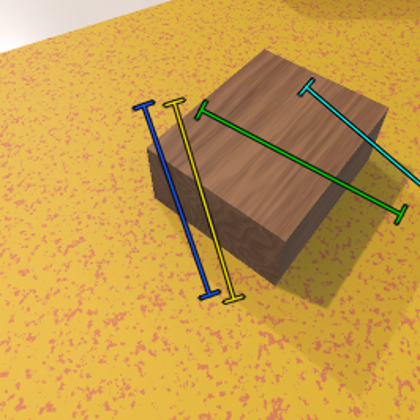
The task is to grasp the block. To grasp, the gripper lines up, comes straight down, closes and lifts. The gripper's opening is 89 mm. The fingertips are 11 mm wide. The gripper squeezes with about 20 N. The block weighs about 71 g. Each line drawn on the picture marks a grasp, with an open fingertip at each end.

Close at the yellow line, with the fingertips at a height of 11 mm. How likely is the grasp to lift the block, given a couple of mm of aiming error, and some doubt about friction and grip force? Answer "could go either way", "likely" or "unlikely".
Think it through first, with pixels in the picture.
Open fingertips: [174, 102] and [233, 299]
Way in: clear.
The fingers overlap it by 19 mm from their tips.
They meet a corner or a slope.
That's too steep for friction to hold.
Answer: unlikely
